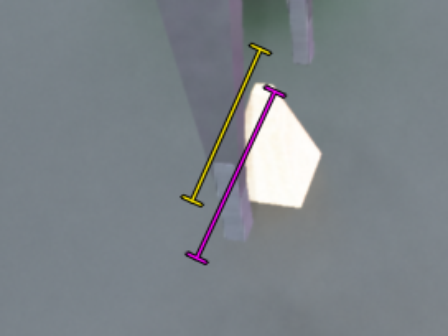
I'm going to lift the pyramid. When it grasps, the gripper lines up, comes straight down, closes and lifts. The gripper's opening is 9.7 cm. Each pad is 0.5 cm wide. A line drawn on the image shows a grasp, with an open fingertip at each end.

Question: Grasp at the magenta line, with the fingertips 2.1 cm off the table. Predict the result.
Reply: It's held firmly, and lifts cleanly.
